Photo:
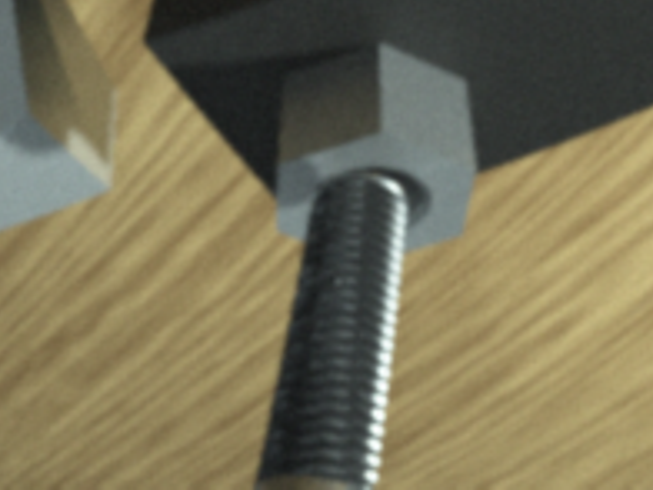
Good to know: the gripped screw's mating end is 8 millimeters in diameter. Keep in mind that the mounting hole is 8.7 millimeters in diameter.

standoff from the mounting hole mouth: 3.2 mm
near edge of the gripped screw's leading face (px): (359, 170)
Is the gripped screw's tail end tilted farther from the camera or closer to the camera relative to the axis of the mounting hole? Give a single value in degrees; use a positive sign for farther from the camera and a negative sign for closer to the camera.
-1.4
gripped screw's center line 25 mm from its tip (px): (320, 451)
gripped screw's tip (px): (360, 199)
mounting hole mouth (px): (373, 203)
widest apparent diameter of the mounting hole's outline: 100 px
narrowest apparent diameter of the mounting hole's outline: 59 px
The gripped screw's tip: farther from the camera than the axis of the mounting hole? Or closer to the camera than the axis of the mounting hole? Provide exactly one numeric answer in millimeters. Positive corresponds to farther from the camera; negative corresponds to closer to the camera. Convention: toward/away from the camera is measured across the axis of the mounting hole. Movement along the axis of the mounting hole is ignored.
-4.5
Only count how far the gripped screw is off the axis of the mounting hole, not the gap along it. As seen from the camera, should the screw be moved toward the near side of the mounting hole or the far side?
far
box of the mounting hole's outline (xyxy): [323, 172, 423, 231]
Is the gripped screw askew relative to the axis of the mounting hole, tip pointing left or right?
right
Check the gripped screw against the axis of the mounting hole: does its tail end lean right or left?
left
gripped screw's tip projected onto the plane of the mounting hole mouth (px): (360, 171)
